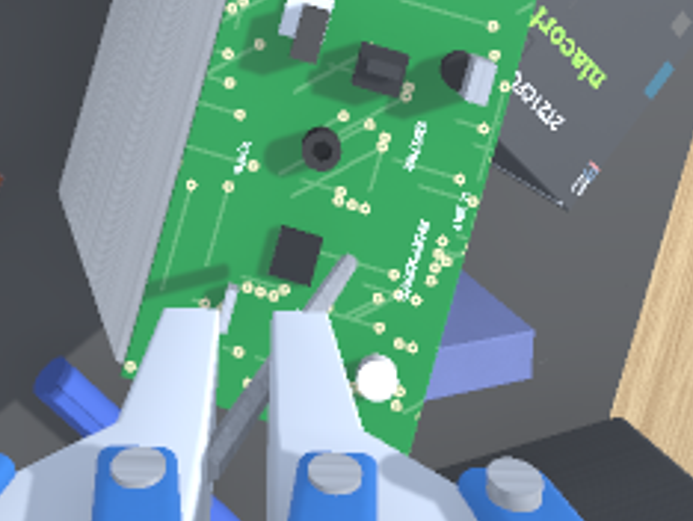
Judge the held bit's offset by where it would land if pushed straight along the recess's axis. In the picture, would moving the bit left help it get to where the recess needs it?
Yes
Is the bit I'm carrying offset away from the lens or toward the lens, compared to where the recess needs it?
It's offset away from the lens.
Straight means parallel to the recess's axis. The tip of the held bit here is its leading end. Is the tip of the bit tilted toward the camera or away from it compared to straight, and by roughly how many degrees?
Away from the camera, 4°
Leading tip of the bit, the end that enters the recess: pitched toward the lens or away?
Away
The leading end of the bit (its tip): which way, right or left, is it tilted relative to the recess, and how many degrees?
Right, 15°
